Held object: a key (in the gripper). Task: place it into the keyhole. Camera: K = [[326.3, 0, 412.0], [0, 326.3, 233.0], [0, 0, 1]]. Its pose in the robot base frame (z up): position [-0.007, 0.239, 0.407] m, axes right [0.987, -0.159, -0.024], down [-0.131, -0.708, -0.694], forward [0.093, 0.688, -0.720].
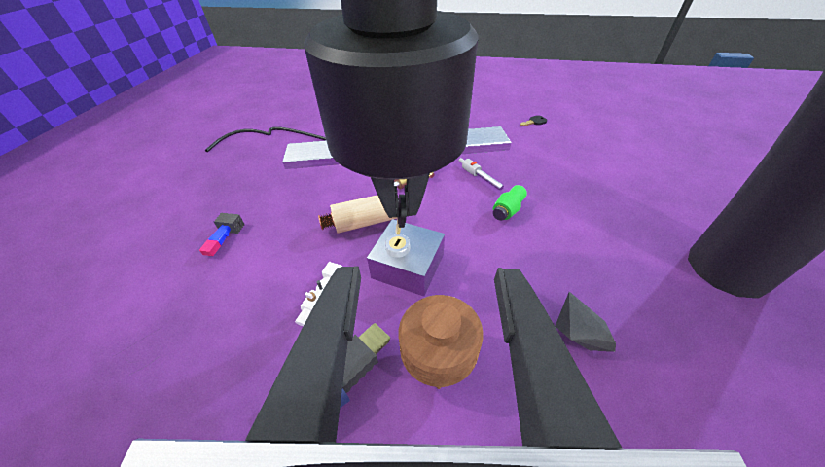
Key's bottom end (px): (397, 232)
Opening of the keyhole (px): (397, 242)
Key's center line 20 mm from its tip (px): (399, 219)
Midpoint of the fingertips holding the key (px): (402, 213)
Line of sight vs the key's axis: 30°
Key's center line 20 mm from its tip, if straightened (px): (395, 214)
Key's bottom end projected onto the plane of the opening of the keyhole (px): (397, 241)

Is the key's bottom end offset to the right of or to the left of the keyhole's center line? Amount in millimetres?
0 mm

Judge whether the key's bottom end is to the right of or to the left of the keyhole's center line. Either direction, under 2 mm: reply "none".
none

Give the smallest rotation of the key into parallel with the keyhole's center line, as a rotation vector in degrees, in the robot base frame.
[-15, -7, 0]

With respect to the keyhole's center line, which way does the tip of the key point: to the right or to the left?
Left

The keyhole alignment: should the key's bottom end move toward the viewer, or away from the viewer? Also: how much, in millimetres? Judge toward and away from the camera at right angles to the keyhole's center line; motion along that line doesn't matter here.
2 mm toward

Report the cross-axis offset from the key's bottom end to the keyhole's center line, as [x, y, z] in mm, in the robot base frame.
[-0.6, -1.5, 0.0]

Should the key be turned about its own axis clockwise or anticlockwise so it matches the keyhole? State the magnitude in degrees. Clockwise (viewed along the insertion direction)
Hard to tell from this view: probably between 54° clockwise and 21° clockwise. I'd look again from closer, or from another side.

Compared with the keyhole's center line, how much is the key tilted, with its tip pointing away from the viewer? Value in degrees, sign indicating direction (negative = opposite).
15

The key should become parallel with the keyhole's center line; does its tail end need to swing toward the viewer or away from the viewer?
Away

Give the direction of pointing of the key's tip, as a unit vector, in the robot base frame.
[-0.12, 0.26, -0.96]

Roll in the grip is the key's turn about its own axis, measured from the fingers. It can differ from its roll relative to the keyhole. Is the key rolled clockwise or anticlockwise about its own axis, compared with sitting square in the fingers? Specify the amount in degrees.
Hard to tell from this view: probably between 5° clockwise and 28° anticlockwise. I'd look again from closer, or from another side.
